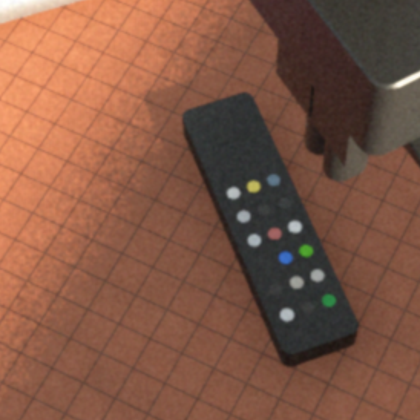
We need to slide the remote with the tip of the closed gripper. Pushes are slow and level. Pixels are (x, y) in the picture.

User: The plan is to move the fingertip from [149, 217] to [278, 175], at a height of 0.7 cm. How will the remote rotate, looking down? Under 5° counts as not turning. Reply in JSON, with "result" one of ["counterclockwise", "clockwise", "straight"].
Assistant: {"result": "clockwise"}

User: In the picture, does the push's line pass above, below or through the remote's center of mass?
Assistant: Above it

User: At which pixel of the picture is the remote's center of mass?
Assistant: [266, 223]
